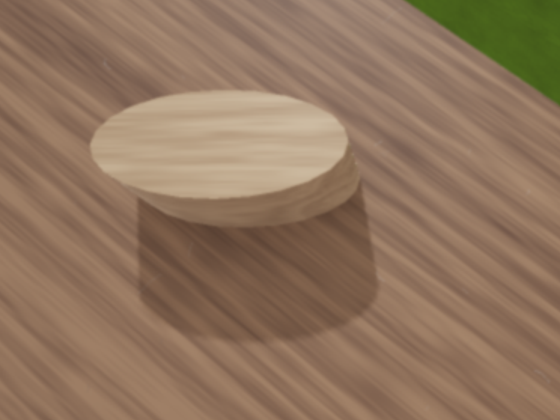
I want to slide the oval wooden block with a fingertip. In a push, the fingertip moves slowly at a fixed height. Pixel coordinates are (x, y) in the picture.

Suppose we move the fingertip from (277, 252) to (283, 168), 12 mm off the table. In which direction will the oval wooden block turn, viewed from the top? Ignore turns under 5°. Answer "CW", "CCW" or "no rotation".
CCW

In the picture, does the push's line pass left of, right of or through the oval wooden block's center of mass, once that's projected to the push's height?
Right of it

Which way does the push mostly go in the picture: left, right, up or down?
up
